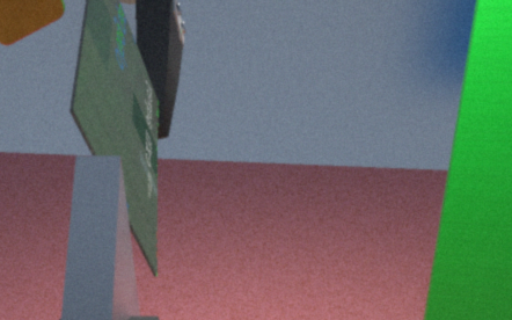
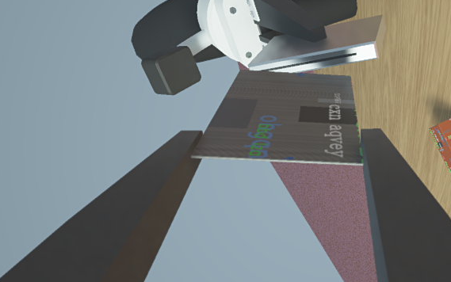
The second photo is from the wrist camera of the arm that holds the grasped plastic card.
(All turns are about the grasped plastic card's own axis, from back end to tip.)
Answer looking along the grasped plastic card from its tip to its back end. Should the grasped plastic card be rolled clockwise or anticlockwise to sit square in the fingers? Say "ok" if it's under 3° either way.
Clockwise

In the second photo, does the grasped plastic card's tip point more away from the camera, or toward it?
Away

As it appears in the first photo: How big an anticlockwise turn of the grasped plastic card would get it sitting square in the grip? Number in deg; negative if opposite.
-4

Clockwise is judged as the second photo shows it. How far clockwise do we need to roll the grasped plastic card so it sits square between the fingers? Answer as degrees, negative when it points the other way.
-4
